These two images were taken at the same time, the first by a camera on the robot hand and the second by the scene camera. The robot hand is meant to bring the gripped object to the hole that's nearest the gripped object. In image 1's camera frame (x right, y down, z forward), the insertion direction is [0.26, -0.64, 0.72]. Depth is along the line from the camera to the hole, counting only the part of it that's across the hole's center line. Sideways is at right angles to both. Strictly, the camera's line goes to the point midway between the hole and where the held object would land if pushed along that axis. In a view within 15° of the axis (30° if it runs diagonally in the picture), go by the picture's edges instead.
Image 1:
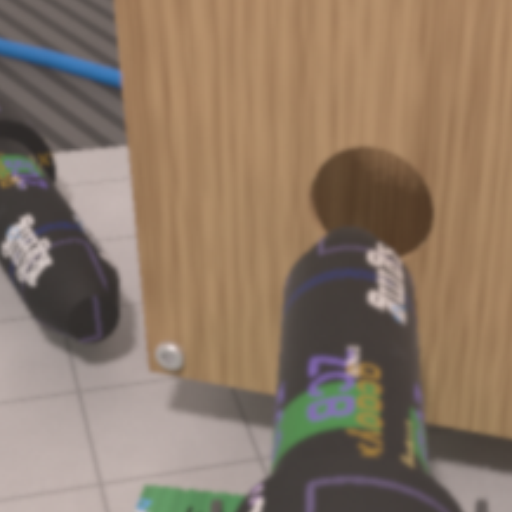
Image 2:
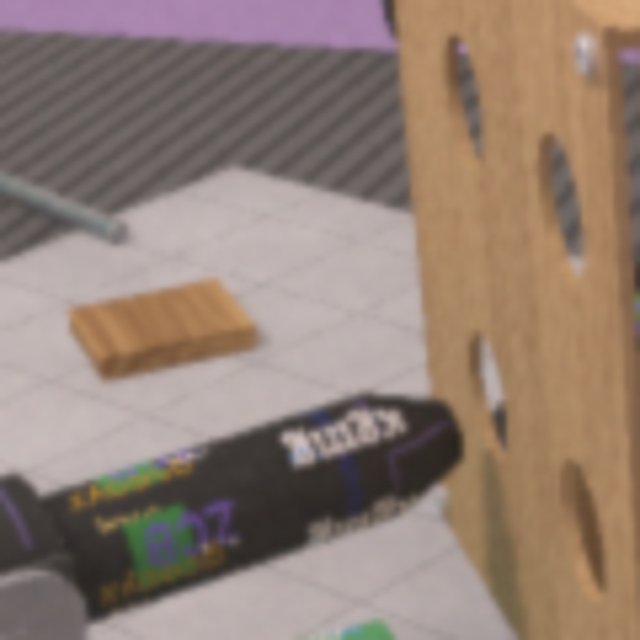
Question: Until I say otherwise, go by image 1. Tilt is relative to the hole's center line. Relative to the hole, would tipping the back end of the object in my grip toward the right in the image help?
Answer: No

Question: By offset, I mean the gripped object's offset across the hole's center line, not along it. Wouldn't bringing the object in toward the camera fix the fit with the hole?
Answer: Yes

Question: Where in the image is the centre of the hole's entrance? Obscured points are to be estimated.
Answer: [370, 208]

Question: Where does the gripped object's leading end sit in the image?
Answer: [349, 257]

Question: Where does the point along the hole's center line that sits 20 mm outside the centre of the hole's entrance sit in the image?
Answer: [341, 262]

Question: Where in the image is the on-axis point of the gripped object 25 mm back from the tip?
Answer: [349, 335]

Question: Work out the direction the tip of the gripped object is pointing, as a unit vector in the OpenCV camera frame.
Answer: [0.00, -0.68, 0.74]

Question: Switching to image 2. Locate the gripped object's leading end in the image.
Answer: [447, 432]

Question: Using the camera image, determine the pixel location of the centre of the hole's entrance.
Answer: [488, 396]

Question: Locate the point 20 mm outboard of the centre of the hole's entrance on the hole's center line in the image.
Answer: [375, 418]

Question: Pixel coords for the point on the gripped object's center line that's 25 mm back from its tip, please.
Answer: [319, 474]

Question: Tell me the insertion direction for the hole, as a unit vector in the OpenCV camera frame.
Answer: [0.95, -0.16, 0.26]

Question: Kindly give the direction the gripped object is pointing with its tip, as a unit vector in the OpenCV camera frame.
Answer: [0.84, -0.25, 0.48]

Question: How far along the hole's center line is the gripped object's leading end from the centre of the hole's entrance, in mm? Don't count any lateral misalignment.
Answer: 7.3 mm

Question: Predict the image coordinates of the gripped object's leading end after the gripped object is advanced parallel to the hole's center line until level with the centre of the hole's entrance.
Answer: [487, 424]

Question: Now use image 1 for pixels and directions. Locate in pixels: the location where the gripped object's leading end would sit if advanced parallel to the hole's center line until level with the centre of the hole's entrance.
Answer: [359, 237]

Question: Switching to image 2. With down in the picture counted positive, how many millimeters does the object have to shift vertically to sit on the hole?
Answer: -4.7 mm
